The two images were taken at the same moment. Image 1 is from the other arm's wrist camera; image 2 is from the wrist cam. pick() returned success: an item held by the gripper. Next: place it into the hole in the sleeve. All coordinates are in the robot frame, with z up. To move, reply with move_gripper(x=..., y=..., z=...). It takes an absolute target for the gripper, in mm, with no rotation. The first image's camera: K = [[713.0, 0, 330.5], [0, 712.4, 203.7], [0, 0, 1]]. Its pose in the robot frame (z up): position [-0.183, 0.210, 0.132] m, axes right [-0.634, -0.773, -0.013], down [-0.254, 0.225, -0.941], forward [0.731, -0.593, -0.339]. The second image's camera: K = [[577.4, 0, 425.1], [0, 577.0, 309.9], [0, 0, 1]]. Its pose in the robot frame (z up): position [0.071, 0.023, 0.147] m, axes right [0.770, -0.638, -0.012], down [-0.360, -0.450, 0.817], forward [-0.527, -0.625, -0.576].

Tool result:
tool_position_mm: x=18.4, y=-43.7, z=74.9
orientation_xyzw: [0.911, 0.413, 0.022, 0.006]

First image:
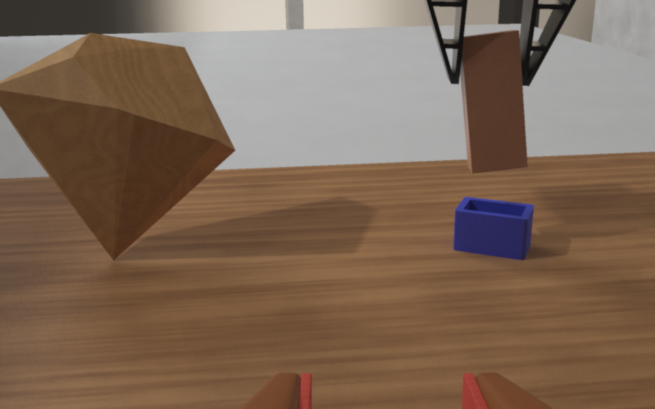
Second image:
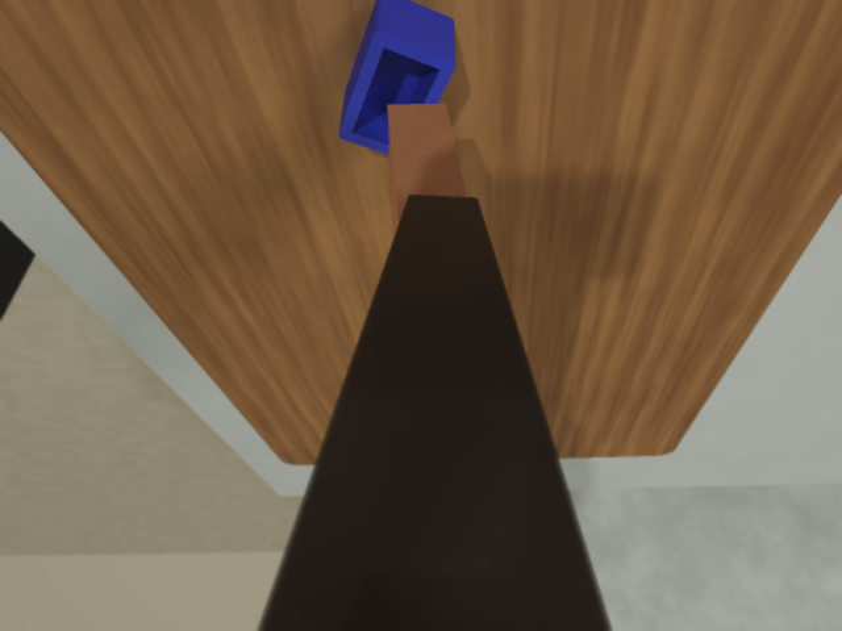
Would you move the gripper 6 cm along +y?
move_gripper(x=18.4, y=16.3, z=74.9)

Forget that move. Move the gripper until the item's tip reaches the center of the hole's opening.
move_gripper(x=14.6, y=-38.9, z=57.7)
